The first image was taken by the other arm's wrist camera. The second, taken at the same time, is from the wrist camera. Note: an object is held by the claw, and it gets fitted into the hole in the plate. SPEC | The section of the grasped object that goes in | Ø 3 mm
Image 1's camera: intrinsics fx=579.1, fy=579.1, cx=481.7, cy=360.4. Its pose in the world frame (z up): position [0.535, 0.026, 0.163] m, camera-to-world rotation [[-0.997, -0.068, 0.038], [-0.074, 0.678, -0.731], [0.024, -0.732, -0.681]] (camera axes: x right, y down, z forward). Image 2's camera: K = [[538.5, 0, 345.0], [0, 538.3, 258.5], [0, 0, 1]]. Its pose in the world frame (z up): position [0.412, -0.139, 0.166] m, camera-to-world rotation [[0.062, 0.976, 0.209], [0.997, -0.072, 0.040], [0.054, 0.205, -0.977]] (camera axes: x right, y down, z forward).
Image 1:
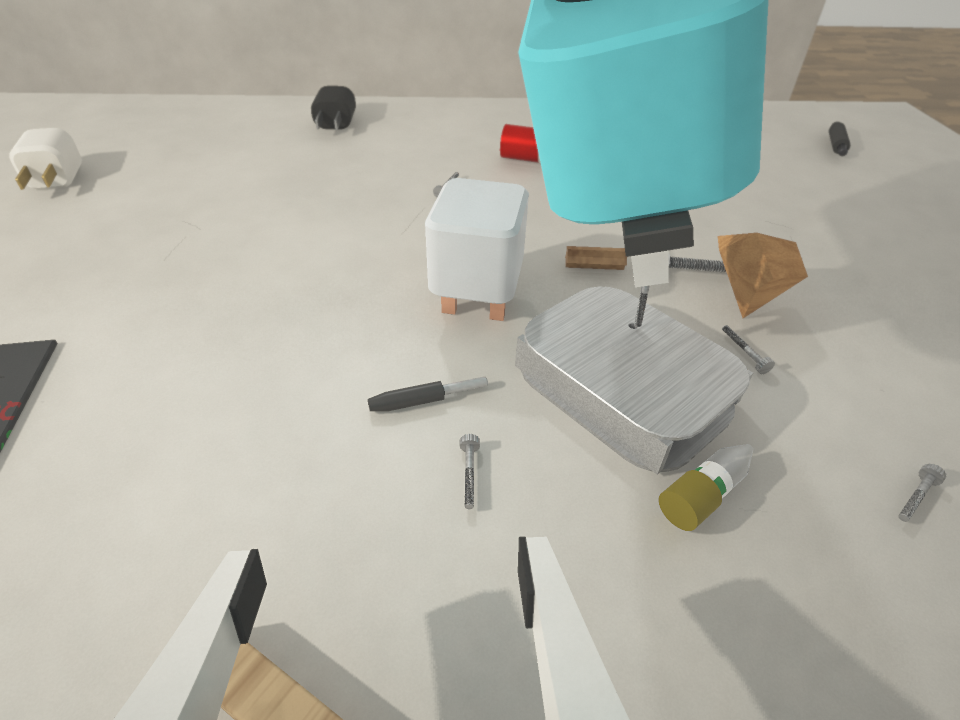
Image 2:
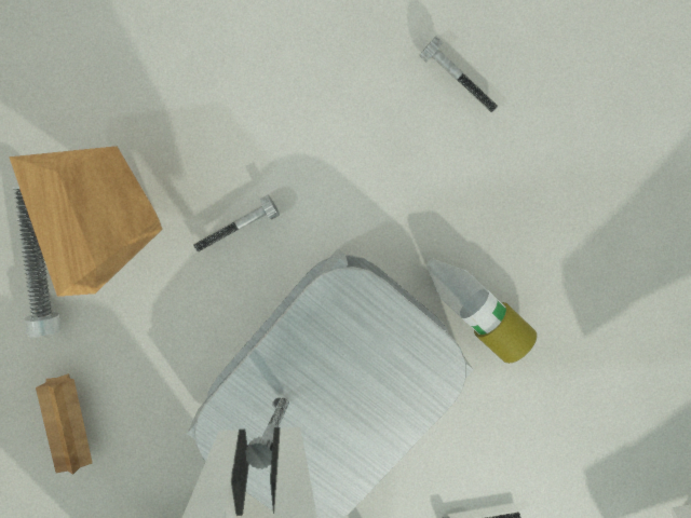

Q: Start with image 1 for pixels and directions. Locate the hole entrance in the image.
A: [633, 325]

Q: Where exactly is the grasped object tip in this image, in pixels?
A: [637, 325]

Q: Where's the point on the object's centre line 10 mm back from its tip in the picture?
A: [642, 302]

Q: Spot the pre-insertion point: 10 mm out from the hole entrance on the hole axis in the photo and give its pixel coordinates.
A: [638, 305]

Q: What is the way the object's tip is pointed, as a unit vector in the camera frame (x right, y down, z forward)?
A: [-0.02, 0.84, 0.54]

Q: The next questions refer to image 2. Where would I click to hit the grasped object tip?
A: [284, 401]

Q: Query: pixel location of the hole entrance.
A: [278, 403]

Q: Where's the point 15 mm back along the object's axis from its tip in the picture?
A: [271, 429]

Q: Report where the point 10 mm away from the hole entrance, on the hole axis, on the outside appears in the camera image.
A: [276, 420]

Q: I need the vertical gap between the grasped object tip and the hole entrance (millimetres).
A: 2

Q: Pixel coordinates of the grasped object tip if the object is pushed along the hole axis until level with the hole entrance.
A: [284, 399]

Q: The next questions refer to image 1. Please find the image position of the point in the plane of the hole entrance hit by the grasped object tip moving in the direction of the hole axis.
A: [636, 328]

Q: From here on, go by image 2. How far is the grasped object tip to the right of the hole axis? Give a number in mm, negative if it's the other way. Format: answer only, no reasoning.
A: 2

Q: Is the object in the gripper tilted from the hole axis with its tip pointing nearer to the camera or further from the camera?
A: Nearer

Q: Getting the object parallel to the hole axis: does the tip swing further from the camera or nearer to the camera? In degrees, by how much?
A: 3° further

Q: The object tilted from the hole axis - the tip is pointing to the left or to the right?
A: Right

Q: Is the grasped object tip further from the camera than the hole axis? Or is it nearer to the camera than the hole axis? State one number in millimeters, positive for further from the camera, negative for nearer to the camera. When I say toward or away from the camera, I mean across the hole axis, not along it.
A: -2

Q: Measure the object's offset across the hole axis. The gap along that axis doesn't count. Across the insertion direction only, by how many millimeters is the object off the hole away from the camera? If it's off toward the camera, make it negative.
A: -2 mm

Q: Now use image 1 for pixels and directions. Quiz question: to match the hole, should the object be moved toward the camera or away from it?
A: Away from it

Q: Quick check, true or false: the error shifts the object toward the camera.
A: True

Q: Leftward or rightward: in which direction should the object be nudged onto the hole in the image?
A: Leftward

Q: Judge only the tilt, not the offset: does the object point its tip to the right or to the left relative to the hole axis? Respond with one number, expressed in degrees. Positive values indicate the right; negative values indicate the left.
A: 3
